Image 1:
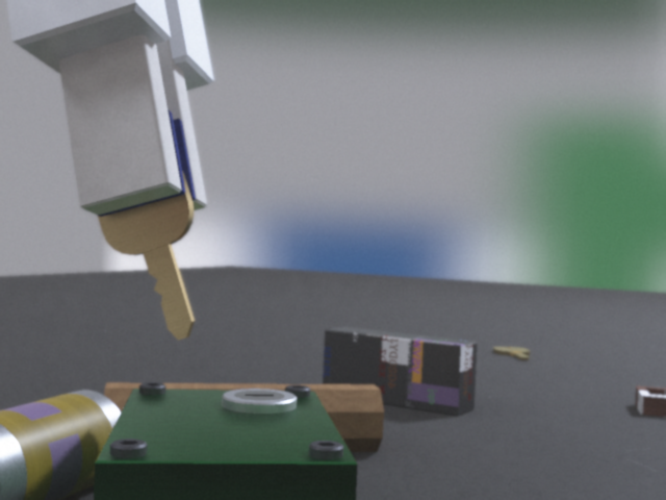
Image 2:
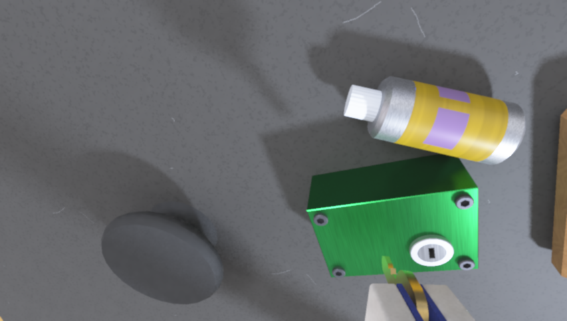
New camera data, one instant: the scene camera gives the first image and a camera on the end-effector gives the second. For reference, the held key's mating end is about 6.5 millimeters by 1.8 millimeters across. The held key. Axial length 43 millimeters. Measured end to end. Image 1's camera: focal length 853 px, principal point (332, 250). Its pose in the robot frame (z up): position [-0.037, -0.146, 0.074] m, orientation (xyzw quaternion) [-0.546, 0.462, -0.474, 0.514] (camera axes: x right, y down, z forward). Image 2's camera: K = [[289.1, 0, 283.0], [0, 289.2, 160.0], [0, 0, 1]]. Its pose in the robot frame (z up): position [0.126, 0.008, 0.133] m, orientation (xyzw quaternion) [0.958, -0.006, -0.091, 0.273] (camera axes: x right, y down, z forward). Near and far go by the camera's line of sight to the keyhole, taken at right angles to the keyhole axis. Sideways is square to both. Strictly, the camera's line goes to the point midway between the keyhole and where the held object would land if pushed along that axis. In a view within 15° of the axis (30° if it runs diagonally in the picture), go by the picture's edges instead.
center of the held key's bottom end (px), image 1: (183, 338)
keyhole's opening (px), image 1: (259, 395)
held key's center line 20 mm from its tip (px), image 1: (158, 253)
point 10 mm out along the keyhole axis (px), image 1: (261, 355)
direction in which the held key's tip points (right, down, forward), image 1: [0.30, 0.95, -0.09]
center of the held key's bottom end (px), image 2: (384, 258)
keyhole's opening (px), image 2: (431, 253)
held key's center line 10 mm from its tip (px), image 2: (390, 272)
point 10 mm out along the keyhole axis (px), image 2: (437, 271)
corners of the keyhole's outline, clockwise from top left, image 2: (428, 248), (434, 247), (435, 258), (429, 258)
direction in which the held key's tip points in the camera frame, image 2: [0.12, -0.19, 0.98]
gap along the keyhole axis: 1.65 cm
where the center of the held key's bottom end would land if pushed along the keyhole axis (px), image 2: (379, 229)
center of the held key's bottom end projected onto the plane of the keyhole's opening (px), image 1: (180, 412)
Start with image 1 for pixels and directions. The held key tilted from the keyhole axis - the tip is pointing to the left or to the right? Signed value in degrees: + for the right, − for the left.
19
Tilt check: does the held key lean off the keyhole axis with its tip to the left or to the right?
right
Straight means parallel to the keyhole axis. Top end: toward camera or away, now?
away
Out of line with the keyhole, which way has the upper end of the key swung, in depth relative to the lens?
Away from the lens
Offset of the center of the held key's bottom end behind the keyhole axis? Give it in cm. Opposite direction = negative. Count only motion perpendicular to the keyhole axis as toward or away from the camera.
-2.07
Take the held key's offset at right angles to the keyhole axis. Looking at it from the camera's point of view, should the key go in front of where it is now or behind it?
behind
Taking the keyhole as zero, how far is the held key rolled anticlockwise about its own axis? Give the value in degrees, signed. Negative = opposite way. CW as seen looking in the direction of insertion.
-19
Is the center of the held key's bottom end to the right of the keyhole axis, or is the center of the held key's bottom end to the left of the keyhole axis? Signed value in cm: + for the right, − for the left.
-1.82
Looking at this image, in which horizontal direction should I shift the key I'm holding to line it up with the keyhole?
To the right.
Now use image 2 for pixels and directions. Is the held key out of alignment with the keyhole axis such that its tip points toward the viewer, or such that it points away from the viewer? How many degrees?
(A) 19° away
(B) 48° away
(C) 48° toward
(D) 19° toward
A
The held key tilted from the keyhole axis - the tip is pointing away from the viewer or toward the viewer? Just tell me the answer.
away
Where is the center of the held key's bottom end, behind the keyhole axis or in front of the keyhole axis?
in front
